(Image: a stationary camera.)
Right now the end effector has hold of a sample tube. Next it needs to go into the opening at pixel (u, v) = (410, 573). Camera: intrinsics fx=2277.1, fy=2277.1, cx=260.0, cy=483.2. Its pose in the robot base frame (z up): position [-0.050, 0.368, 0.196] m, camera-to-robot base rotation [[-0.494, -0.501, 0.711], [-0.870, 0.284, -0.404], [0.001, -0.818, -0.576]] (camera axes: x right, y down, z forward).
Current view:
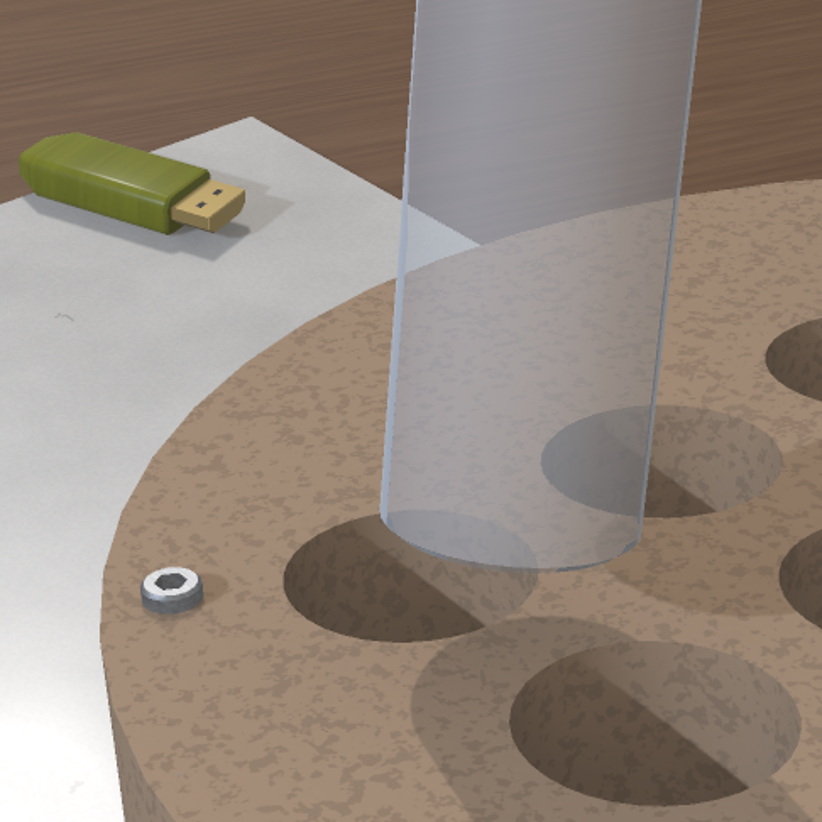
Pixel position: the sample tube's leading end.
(509, 529)
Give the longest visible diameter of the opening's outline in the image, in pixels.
255 px
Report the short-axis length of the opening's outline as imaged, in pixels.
132 px
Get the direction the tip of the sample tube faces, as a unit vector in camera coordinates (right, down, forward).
[-0.05, 0.94, 0.33]
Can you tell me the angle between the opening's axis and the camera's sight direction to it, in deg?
59 degrees
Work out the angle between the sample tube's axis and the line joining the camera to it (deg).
70 degrees
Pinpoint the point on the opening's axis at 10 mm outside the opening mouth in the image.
(405, 489)
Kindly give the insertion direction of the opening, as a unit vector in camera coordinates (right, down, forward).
[0.08, 0.88, 0.48]
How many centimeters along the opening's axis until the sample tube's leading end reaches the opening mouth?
1.18 cm
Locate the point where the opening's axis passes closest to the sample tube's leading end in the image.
(404, 473)
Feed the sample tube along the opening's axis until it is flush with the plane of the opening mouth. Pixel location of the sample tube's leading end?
(512, 632)
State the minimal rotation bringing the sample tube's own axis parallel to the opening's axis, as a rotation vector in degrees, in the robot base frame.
[-11, -4, 2]
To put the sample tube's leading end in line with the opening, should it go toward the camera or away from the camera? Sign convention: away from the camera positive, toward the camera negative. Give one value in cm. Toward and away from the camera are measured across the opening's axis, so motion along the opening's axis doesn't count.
+1.23
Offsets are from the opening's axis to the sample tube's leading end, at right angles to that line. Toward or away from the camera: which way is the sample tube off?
Toward the camera
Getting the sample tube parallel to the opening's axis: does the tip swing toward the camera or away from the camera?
Away
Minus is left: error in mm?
10.0 mm
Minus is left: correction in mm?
-10.0 mm
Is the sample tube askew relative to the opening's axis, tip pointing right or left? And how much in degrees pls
Left, 7 degrees
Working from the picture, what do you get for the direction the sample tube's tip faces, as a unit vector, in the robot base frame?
[-0.21, 0.18, -0.96]
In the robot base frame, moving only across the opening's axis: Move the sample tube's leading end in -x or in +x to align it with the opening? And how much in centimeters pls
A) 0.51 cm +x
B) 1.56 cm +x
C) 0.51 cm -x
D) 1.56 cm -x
B
